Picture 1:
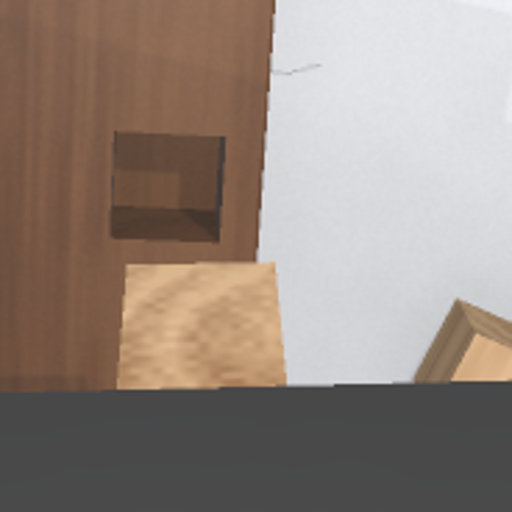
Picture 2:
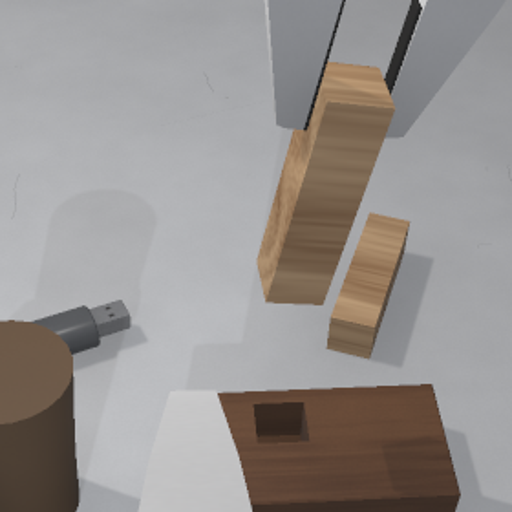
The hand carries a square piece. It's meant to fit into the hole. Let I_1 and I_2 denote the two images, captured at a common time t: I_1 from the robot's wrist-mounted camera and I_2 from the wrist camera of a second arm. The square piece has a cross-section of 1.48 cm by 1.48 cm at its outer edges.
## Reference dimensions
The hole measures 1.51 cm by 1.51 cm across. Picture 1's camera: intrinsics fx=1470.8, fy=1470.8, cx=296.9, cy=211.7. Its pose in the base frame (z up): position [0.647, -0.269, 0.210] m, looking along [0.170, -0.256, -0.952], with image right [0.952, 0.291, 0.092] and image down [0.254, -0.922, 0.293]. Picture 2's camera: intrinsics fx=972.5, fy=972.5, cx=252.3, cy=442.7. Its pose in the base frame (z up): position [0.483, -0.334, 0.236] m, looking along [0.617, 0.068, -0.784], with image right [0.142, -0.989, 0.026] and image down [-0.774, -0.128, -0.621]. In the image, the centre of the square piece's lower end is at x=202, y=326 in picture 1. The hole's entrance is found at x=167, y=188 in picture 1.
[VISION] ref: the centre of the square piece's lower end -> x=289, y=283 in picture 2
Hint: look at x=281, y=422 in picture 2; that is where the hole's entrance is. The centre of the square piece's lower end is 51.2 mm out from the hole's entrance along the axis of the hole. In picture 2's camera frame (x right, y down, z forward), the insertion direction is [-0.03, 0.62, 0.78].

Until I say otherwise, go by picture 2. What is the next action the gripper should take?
Swing the square piece's back end 10.5 degrees left, pivoting on its tip. Twist it 4.4 degrees clockwise, as seen from its back end. Shift the square piece 0.6 mm right and 3.1 mm towards the camera. Then push it straight in.

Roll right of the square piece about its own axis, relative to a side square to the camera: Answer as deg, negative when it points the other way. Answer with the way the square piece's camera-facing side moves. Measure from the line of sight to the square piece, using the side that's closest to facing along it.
22.3

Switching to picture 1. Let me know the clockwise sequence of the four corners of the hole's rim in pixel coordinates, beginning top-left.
x=113, y=131, x=226, y=137, x=219, y=243, x=109, y=238

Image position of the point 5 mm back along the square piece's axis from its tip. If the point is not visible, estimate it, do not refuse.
x=202, y=353

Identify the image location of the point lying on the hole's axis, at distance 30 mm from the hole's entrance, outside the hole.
x=169, y=259

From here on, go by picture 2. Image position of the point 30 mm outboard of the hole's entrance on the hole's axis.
x=286, y=350

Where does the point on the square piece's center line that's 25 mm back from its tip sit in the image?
x=314, y=204

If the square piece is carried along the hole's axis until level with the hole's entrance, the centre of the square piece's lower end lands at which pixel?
x=279, y=414

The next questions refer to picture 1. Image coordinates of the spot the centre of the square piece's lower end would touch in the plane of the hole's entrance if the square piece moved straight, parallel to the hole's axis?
x=191, y=188

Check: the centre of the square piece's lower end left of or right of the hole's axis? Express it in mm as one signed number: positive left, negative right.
-3.2
